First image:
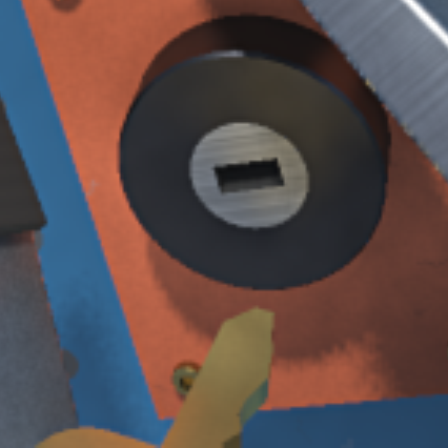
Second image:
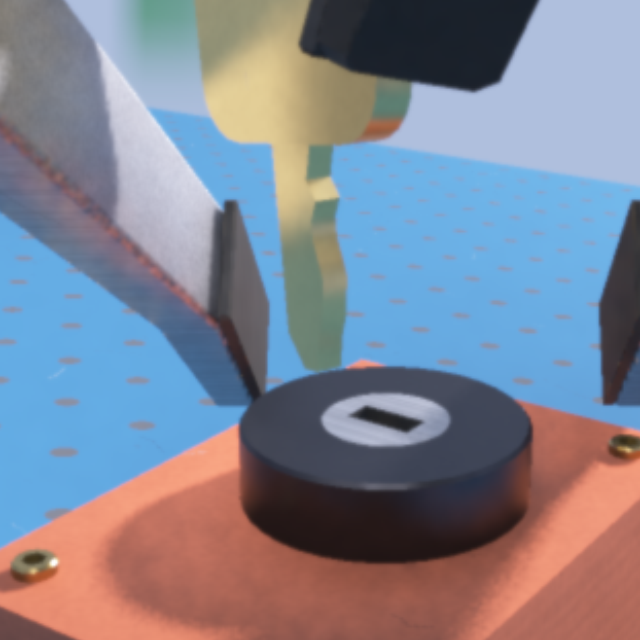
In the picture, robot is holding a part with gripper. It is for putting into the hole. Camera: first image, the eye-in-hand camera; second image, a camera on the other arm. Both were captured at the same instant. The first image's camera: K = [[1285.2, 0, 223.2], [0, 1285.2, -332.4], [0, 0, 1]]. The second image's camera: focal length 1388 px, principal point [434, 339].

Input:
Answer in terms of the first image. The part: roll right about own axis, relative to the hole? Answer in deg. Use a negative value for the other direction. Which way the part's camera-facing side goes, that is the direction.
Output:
18

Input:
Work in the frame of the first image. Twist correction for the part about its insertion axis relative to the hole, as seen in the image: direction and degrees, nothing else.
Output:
counterclockwise 18°

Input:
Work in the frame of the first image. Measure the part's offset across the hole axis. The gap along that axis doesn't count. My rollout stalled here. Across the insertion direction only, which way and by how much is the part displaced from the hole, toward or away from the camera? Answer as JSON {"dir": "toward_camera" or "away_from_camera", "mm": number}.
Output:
{"dir": "away_from_camera", "mm": 9}

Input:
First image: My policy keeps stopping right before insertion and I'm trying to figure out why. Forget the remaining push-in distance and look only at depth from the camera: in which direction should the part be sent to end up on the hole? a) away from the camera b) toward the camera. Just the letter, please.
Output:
b

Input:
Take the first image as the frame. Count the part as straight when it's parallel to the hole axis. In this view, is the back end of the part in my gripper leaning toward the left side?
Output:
Yes

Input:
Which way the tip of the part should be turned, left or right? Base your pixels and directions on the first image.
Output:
It should be turned to the left.

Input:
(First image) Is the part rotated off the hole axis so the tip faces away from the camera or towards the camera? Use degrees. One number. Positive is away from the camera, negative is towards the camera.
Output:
1
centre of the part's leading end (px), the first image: [264, 321]
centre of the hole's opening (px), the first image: [248, 175]
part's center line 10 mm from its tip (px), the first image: [230, 394]
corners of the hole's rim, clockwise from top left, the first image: [212, 166], [277, 157], [285, 185], [221, 193]
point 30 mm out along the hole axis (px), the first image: [189, 407]
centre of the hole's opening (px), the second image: [386, 419]
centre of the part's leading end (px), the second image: [323, 368]
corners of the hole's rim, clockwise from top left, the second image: [346, 416], [366, 405], [425, 421], [407, 433]
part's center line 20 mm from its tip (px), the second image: [304, 137]
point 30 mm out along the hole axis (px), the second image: [387, 106]
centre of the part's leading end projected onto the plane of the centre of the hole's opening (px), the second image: [324, 458]
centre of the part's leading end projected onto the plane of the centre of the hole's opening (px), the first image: [276, 260]

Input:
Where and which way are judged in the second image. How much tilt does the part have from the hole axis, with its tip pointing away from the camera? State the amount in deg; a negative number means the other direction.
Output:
-9
